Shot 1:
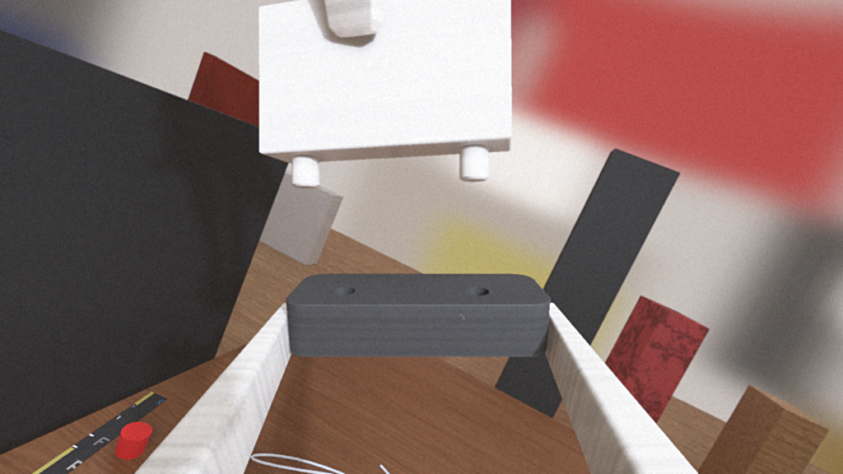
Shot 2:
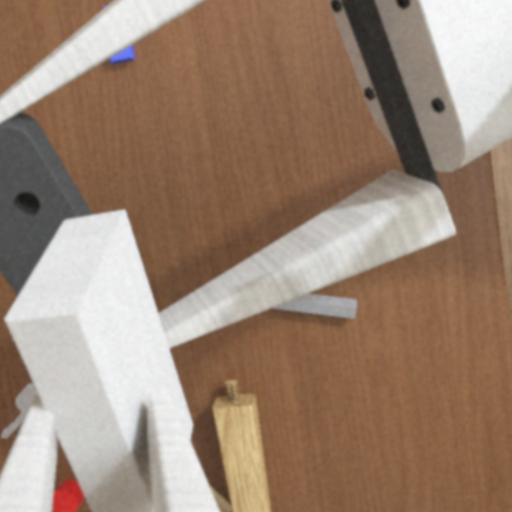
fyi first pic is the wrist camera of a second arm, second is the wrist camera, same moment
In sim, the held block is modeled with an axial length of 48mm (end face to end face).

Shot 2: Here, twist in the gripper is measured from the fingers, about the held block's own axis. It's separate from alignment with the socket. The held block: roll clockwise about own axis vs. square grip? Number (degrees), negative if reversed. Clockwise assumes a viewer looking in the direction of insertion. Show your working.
Across its leading end, its midline runs from (127, 311) to (153, 308)
Square in the fingers, that would run from (126, 308) to (153, 312)
So it's rolled about 17° counterclockwise
So: -17

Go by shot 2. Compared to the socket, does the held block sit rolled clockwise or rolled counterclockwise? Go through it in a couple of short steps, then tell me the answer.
Across its leading end, its midline runs from (127, 311) to (153, 308)
Matched to the socket, that would run from (128, 314) to (152, 306)
So it's rolled about 12° clockwise
So: Clockwise

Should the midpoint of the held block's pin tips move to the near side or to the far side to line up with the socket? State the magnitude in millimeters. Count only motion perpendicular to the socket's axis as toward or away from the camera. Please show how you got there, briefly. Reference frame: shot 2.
Shot 2: leading end at (140, 310), socket at (65, 265)
Shot 1: leading end at (385, 183), socket at (410, 291)
Let g be the gap along the axis, d the offset away from shot 2's camera, and s the offset to the right in shot 2
s ≈ 22.6 mm
In shot 2 it looks 7.2 mm out along the axis: 0.44 g + 0.89 d - 0.11 s = 7.2
In shot 1 it looks 28.5 mm out along the axis: 0.93 g + 0.21 d - 0.29 s = 28.5
Solving: g = 39.7 mm, d = -8.7 mm
So: Far side, 8.7 mm

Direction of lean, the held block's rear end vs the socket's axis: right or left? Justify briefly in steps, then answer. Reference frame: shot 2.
Leading end at (140, 310)
30 mm back along its center line: (114, 387)
If it were straight, that would be at (141, 376)
The difference has a component of 24.8 px left
At about 4.5 px/mm, that's 24.8 / 4.5 = 5.5 mm
Its rear end leans asin(5.5 / 30) = 11° that way, so its leading end points right
So: Left

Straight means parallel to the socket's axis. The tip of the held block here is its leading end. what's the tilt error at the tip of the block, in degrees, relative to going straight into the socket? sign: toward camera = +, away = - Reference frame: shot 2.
+8°
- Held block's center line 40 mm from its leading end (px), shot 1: (384, 34)
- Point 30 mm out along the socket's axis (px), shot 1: (409, 206)
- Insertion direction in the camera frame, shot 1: [0.00, 0.98, 0.22]
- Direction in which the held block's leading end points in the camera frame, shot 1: [0.01, 1.00, -0.01]
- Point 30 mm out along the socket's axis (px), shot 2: (55, 312)
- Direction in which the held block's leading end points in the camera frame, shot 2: [0.24, -0.54, 0.81]
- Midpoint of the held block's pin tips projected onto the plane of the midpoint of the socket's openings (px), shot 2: (139, 248)
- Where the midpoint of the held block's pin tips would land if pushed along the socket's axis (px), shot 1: (388, 320)

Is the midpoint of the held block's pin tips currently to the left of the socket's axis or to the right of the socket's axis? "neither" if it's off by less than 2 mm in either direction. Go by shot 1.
Left

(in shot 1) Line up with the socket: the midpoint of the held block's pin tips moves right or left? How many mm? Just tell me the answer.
Right, 7.0 mm
